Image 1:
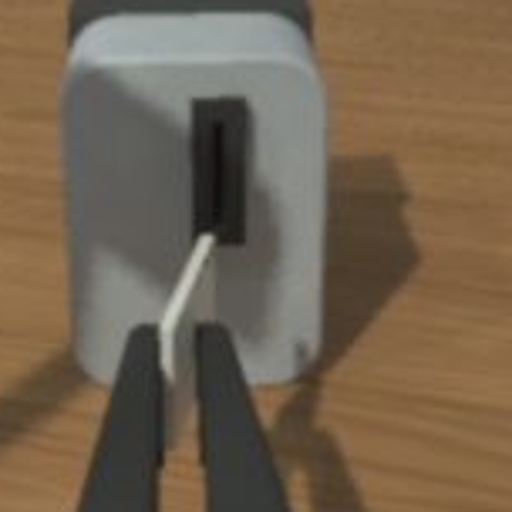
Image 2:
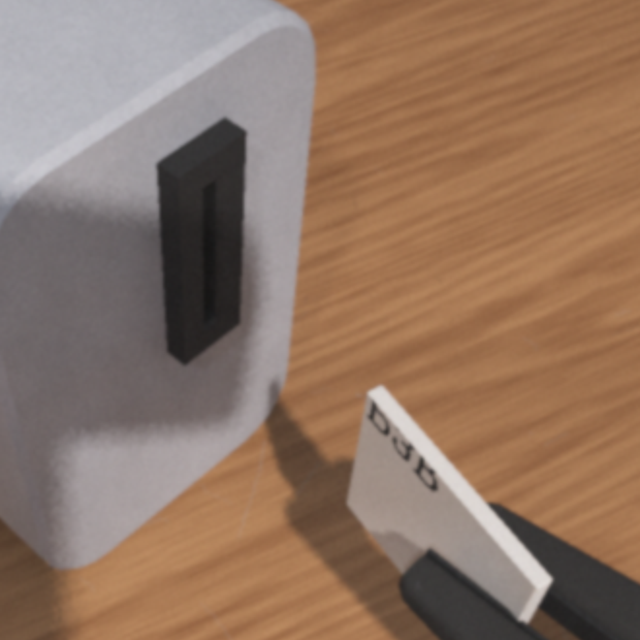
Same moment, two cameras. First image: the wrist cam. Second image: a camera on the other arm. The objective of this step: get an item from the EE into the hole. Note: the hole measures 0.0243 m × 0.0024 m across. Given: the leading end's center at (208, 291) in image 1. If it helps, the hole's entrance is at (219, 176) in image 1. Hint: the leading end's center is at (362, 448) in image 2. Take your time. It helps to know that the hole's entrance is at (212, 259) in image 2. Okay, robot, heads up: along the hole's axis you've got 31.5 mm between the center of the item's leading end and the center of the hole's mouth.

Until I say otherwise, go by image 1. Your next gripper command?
Tilt the item's tail end 14° to the right, pivoting on its leading end. Move the item 4.2 mm to the right and 8.8 mm toward the viewer. Then slide it straight in.
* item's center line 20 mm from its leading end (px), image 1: (184, 350)
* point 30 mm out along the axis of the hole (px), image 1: (226, 244)
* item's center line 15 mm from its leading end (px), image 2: (430, 530)
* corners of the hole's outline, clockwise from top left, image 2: (206, 190), (219, 181), (218, 318), (206, 327)
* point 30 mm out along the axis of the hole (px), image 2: (381, 381)
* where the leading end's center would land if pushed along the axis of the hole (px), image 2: (195, 321)
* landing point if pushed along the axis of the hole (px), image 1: (203, 215)
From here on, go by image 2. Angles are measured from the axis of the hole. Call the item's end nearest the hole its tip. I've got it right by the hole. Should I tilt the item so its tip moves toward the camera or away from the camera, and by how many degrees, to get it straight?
Tip toward the camera, 9°
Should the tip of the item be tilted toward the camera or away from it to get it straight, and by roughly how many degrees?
Toward the camera, 9°
